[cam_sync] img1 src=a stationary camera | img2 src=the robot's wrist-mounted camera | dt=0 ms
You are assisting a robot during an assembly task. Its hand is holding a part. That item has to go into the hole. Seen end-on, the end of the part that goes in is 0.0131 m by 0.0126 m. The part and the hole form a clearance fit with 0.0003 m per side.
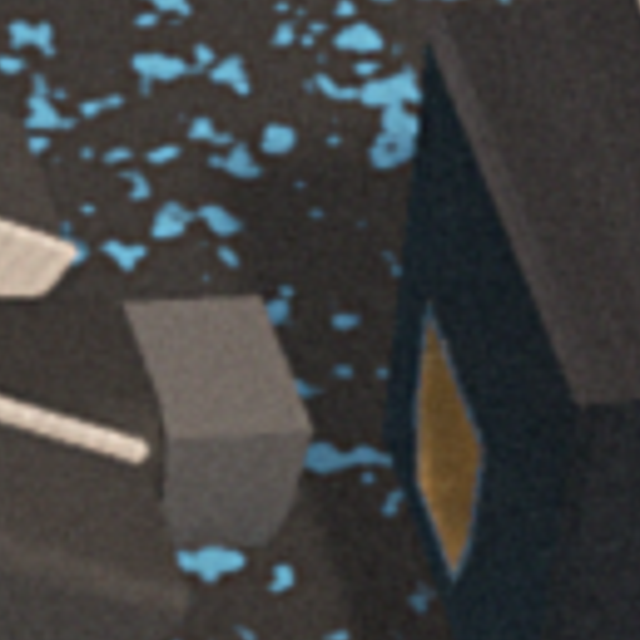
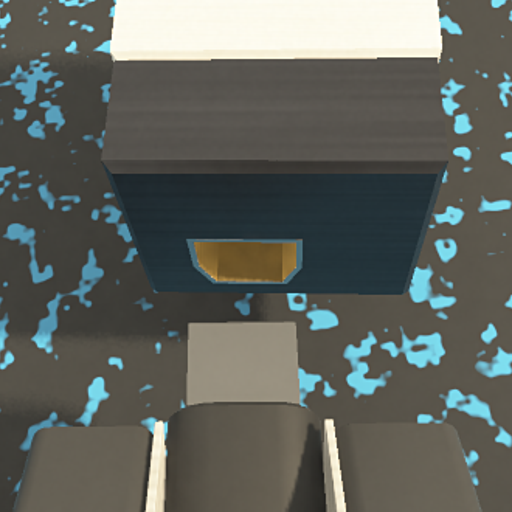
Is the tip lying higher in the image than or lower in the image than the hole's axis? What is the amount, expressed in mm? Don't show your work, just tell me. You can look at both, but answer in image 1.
3.0 mm higher
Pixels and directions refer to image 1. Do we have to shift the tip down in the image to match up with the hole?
Yes
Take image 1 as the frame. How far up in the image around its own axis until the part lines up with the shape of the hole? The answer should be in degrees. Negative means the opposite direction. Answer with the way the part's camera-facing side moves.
+3
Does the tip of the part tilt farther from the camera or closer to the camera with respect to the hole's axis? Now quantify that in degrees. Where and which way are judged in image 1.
7° farther
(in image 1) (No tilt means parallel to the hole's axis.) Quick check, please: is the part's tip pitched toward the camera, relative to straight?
No
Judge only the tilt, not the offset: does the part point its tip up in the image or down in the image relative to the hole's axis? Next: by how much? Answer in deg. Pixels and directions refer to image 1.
3° down
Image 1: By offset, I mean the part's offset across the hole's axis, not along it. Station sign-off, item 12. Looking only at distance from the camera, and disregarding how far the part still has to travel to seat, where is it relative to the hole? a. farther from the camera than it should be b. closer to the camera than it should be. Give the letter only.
b
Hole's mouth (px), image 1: [445, 455]
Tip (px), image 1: [269, 431]
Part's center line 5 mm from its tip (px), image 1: [198, 436]
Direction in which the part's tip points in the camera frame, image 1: [0.93, -0.11, 0.35]
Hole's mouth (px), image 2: [247, 262]
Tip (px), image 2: [242, 345]
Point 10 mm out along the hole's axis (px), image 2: [244, 334]
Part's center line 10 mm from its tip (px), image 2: [243, 425]
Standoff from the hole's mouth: 12.7 mm
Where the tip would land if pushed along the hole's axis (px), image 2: [245, 250]
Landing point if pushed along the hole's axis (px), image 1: [451, 410]
